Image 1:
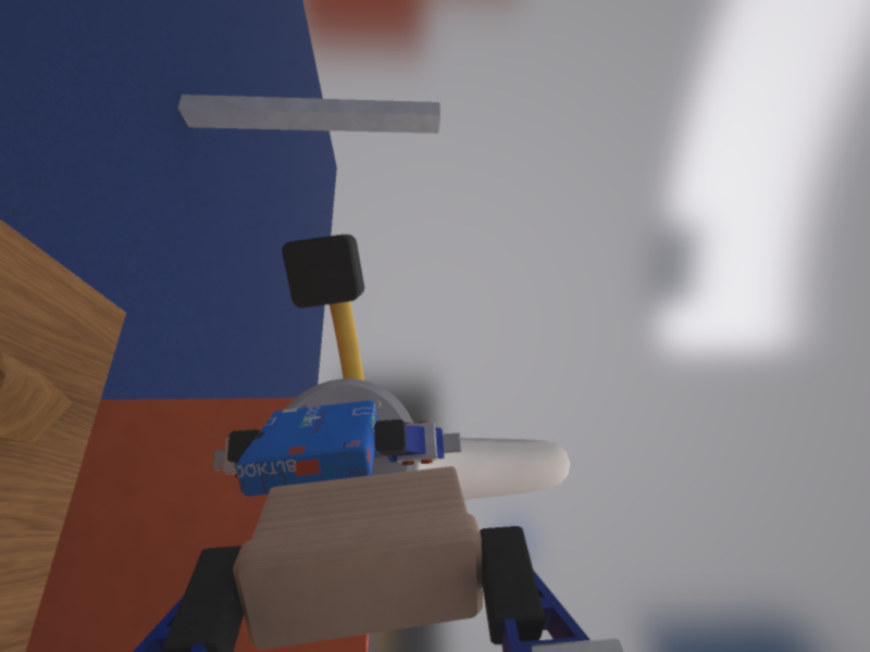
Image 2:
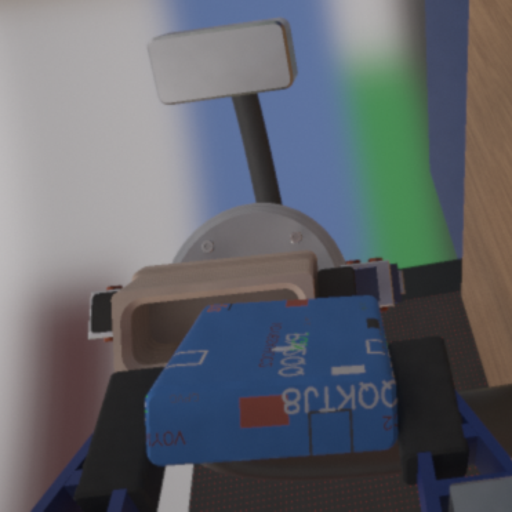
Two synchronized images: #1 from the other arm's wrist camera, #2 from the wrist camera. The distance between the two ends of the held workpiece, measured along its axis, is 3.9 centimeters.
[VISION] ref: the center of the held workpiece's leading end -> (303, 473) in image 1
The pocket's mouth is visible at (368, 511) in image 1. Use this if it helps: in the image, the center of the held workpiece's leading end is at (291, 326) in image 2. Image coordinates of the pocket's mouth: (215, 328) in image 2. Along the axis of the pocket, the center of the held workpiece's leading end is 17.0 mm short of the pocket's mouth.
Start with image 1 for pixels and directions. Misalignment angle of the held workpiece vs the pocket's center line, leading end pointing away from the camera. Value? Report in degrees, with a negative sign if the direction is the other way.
-3.5
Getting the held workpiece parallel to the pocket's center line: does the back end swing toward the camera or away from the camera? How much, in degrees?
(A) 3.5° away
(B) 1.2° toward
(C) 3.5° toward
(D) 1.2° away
C
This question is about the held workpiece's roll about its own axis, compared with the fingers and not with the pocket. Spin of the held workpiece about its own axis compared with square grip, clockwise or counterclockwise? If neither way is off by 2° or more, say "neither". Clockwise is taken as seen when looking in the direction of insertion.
clockwise
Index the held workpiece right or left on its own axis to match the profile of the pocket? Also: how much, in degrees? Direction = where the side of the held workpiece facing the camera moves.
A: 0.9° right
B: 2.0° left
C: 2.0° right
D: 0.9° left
C
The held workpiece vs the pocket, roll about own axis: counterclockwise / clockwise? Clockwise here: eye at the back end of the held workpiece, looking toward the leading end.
clockwise
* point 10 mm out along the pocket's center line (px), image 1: (369, 488)
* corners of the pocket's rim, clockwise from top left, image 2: (127, 307), (298, 288), (302, 349), (130, 370)
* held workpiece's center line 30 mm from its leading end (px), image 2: (278, 392)
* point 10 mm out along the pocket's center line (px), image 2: (208, 341)
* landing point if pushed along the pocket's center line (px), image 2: (294, 306)
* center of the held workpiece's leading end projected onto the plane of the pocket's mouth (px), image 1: (293, 510)
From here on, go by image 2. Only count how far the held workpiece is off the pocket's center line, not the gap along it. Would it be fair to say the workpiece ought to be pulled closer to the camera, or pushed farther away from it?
pushed
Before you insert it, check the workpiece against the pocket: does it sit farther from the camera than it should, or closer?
Closer
